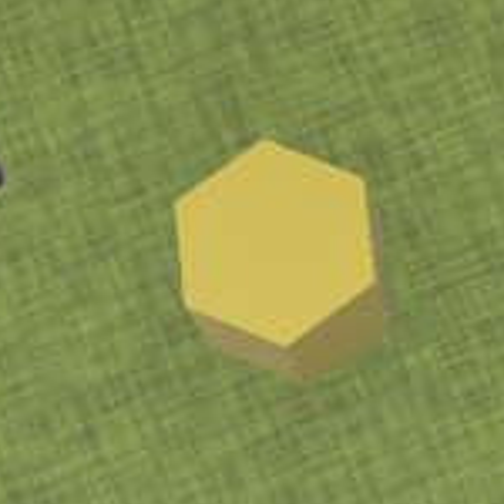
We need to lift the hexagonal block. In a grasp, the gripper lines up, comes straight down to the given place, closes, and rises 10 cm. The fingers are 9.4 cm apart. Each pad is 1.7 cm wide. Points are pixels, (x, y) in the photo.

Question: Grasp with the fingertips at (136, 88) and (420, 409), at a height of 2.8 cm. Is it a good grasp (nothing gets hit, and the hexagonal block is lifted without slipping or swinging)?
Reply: Yes.
